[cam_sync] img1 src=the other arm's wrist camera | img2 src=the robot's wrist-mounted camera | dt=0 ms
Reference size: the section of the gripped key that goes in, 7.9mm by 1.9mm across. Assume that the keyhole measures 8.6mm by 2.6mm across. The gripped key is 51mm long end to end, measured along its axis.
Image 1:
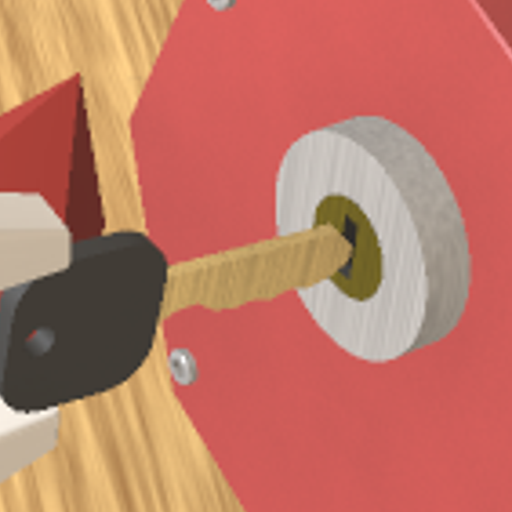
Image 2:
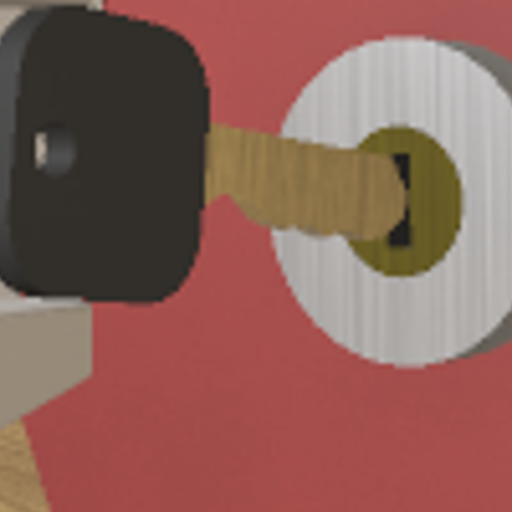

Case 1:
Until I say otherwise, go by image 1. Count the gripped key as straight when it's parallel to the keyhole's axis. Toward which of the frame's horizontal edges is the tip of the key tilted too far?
Toward the bottom edge

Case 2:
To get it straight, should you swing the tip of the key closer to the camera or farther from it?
closer

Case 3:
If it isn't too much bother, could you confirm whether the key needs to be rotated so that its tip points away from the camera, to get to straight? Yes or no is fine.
No

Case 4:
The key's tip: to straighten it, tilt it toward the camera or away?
Toward, by 4.9°.
